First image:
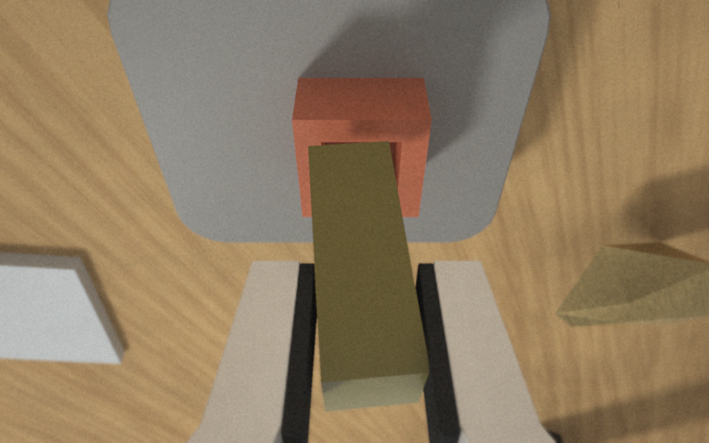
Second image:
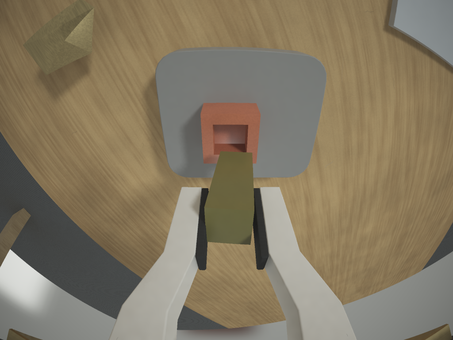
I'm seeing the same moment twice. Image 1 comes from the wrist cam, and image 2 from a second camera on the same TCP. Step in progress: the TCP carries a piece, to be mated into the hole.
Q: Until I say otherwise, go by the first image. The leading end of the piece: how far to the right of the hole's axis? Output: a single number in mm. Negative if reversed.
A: -2.5
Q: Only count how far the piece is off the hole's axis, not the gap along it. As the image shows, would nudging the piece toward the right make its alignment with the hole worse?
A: No
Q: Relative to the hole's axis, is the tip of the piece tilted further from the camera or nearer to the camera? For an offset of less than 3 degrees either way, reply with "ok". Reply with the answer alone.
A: Nearer
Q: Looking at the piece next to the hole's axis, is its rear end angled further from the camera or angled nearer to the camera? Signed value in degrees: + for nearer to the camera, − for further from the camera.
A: -8.7
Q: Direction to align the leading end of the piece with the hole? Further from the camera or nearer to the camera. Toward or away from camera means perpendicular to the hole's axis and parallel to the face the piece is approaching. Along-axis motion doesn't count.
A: Further
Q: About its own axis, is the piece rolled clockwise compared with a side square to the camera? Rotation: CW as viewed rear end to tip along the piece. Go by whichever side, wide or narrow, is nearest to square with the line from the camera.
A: Yes
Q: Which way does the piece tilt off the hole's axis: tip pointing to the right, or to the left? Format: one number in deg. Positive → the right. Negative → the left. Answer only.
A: -5.3
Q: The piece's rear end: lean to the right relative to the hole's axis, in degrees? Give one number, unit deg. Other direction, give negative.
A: +5.3
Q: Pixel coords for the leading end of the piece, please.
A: (348, 170)
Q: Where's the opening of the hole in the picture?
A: (361, 172)
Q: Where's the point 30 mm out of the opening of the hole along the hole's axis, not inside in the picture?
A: (362, 288)
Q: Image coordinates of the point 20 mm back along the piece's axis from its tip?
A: (359, 262)
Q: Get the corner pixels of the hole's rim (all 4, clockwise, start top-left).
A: (321, 142), (402, 142), (397, 200), (324, 200)
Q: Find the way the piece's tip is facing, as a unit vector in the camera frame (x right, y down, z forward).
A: [-0.09, -0.82, 0.57]
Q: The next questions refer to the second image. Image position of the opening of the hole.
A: (230, 140)
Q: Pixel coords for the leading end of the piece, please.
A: (235, 166)
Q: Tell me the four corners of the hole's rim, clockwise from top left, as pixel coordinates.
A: (212, 124), (248, 124), (246, 154), (213, 154)
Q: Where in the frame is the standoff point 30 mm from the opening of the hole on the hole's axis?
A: (231, 180)
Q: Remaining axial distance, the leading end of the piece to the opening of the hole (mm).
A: 9.1 mm
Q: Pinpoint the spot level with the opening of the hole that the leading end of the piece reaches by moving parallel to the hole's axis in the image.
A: (235, 155)
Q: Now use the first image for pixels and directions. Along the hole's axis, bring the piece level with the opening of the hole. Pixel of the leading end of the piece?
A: (349, 140)
